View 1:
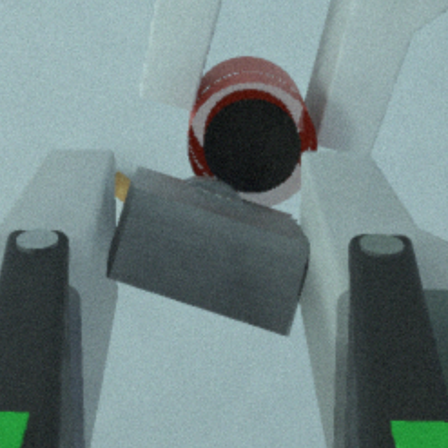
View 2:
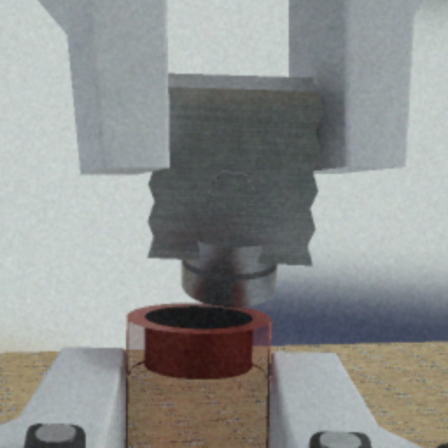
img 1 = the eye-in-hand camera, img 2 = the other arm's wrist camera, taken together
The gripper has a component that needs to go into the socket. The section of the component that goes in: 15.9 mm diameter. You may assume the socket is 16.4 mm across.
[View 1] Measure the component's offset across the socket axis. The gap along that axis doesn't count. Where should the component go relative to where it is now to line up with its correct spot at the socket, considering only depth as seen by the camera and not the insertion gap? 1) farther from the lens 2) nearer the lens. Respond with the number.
2
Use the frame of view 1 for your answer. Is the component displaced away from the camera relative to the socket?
Yes
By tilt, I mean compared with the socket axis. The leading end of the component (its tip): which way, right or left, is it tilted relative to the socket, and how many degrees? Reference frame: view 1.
Left, 3°
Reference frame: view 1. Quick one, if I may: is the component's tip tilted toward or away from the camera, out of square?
Away
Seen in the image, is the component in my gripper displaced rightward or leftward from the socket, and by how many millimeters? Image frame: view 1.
Leftward, 9.2 mm
